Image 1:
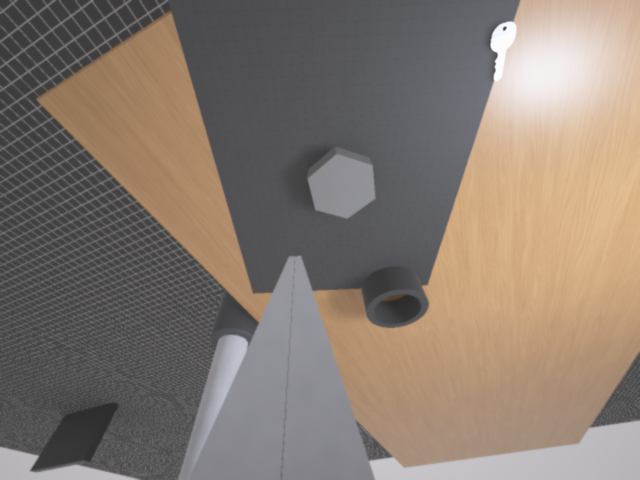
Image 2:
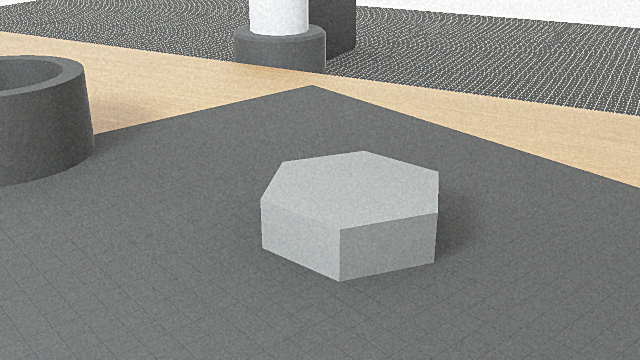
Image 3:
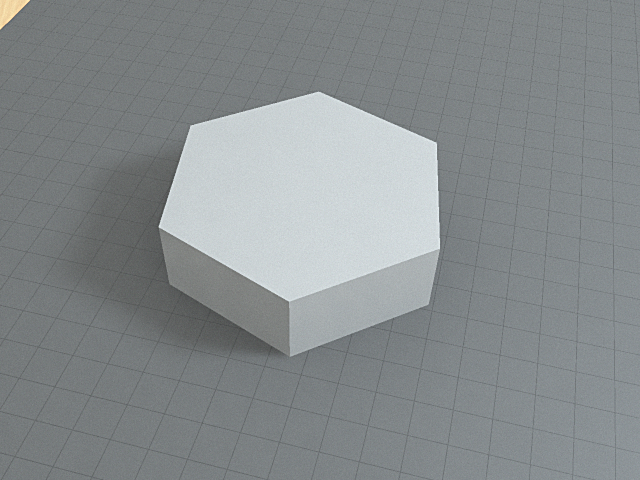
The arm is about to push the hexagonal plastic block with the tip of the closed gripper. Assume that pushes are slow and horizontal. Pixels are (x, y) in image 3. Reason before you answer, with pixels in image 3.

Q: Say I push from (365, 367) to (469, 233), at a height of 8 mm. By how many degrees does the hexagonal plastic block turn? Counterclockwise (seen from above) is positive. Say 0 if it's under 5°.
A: Center of mass: (305, 212)
Looking along the push, its line passes 41 mm right of the center of mass.
Pushing on the right turns it counterclockwise.
Answer: 21
